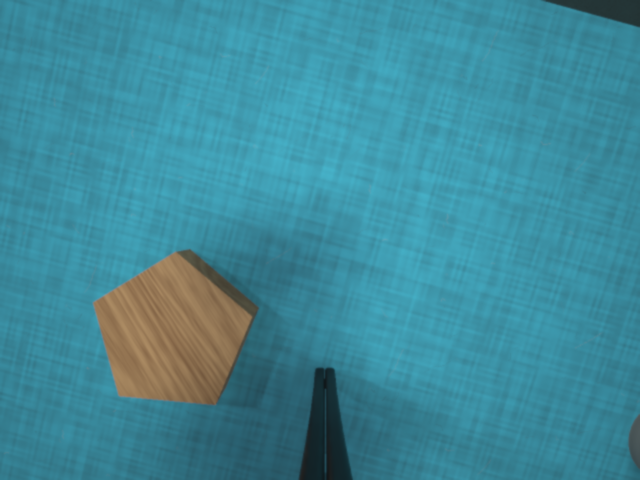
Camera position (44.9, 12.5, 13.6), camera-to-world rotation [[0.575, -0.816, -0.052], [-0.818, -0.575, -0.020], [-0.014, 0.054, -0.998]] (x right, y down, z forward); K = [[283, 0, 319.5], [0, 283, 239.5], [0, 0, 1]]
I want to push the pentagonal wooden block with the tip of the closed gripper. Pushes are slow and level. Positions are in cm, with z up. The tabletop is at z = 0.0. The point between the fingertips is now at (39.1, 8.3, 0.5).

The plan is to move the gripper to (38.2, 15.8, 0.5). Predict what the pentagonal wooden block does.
It slides, and turns counterclockwise by about 35° (seen from above).
